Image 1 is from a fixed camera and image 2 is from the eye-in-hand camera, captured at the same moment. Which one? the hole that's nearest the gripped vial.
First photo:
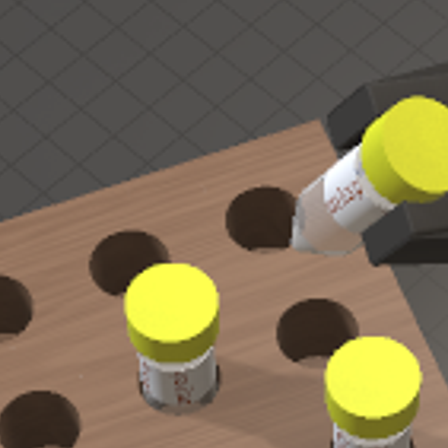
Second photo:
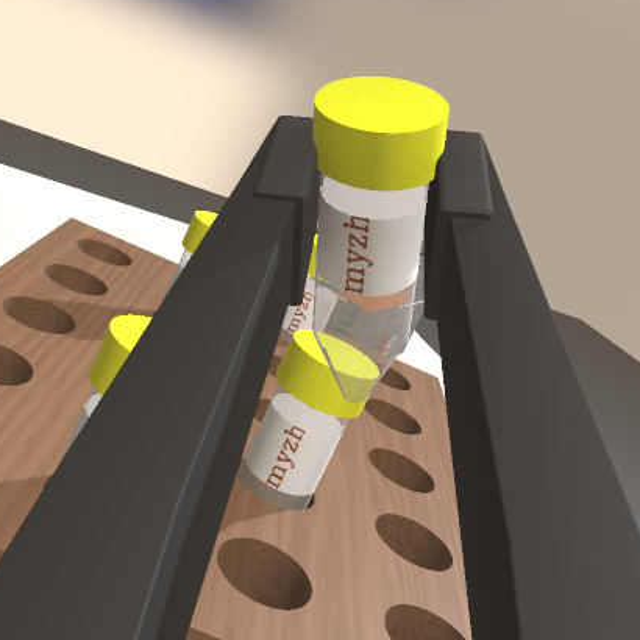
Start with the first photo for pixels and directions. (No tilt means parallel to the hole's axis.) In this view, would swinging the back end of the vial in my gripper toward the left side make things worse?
No
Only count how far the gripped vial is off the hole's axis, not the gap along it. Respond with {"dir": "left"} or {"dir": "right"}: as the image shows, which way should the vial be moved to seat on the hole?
{"dir": "right"}
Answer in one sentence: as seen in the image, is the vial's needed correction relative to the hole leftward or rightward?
Its needed correction is rightward.
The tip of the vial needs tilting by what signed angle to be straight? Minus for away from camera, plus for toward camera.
+13°
